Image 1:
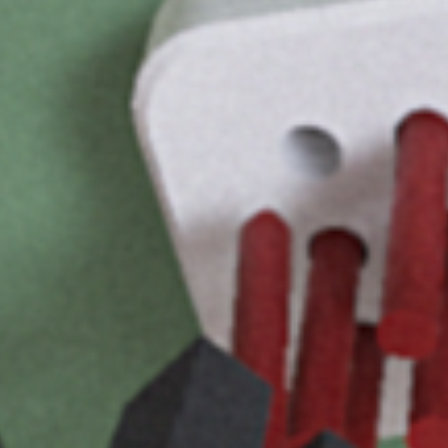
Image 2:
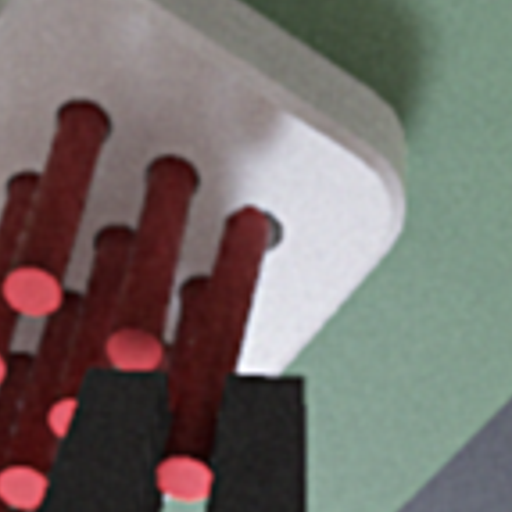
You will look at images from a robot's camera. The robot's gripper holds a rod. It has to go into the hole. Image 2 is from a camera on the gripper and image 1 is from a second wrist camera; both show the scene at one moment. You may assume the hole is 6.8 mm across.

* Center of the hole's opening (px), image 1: (310, 153)
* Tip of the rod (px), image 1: (266, 218)
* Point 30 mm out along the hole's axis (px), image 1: (281, 322)
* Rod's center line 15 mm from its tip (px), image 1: (262, 303)
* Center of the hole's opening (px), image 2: (257, 231)
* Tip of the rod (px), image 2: (251, 212)
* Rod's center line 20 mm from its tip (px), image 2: (225, 315)
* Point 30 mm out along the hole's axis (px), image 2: (235, 379)
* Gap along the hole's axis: 5.4 mm
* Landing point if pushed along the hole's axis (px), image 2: (255, 188)
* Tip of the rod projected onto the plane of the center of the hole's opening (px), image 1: (272, 189)
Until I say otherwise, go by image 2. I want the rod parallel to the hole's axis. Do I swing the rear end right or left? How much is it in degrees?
3.0° right
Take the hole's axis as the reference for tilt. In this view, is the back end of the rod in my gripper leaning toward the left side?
Yes
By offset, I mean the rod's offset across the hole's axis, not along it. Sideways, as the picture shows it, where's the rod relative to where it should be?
Too far left
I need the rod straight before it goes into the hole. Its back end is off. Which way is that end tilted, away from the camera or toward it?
Away from the camera.
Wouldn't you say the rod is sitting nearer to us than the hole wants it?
Yes
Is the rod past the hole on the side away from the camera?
No
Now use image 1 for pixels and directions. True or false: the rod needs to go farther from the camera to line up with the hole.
False
